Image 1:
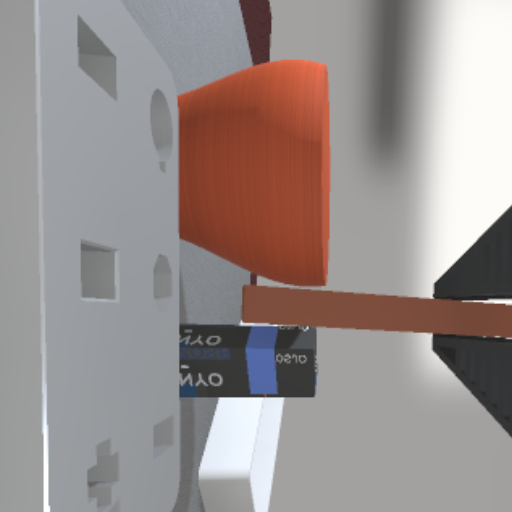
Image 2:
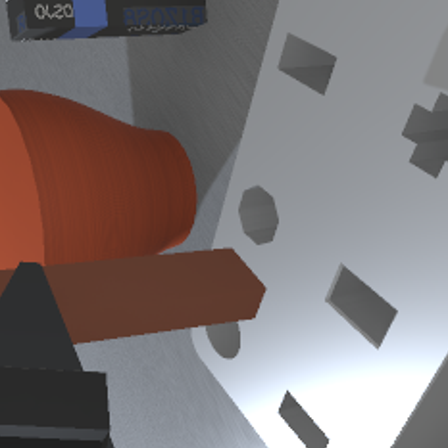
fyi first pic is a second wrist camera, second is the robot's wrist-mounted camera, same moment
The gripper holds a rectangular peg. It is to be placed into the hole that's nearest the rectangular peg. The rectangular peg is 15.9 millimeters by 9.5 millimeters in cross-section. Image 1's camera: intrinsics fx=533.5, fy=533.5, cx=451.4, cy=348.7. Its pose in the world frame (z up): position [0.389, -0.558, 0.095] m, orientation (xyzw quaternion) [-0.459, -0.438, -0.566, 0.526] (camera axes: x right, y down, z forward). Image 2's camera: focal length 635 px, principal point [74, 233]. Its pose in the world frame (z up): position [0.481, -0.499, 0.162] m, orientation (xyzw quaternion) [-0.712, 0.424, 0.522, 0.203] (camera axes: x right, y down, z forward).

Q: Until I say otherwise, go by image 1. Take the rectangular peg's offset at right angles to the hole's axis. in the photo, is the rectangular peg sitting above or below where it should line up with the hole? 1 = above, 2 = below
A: 2

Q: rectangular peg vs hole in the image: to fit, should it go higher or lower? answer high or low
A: high
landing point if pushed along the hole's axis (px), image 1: [121, 300]
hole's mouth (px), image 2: [358, 305]

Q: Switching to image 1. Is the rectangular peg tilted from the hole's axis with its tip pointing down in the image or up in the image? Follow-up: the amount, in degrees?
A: up, 2 deg
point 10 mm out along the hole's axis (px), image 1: [148, 275]
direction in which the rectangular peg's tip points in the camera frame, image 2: [0.94, -0.08, 0.33]
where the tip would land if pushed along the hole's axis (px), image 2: [337, 261]
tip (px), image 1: [244, 304]

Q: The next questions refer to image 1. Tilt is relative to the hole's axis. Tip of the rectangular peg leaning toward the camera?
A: Yes
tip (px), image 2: [244, 282]
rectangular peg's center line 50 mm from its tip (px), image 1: [430, 316]
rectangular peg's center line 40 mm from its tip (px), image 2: [90, 300]
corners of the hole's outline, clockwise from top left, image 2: [341, 265], [395, 311], [377, 346], [327, 299]
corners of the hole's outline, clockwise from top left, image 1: [82, 242], [117, 252], [118, 299], [82, 297]

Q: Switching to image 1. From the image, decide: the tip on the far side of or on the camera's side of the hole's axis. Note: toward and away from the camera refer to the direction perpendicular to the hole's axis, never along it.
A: far side

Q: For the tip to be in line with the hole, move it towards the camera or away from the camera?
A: towards
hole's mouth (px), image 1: [101, 273]
